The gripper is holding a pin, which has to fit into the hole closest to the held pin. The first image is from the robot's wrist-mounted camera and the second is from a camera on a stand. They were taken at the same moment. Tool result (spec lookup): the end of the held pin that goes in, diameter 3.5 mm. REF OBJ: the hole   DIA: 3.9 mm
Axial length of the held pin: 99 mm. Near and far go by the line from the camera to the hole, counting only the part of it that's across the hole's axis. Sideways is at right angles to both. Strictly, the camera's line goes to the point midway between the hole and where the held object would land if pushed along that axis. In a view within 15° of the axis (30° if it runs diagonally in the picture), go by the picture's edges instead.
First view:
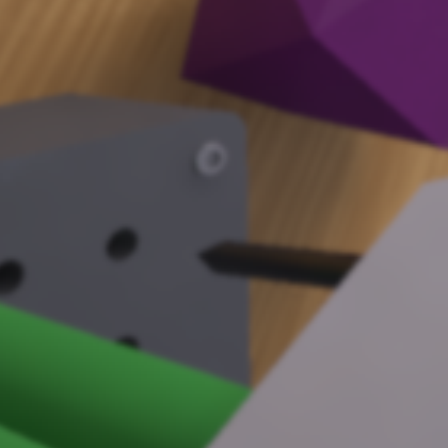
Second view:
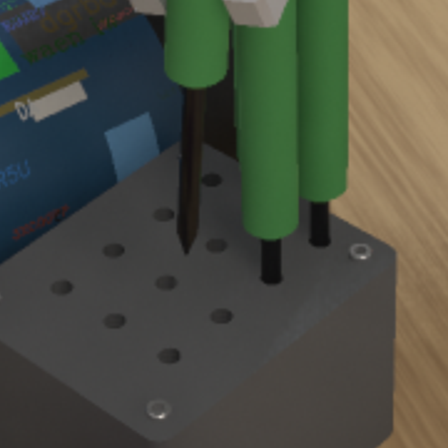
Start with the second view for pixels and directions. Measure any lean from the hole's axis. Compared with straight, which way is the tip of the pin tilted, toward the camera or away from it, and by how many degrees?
Away from the camera, 2°
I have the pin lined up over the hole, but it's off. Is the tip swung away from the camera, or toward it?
Away from the camera.
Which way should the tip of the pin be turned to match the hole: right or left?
Right
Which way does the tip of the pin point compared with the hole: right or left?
Left
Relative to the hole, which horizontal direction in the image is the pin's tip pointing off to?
Left
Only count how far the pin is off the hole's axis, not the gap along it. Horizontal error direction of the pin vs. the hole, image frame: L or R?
R
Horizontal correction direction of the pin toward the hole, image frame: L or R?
L
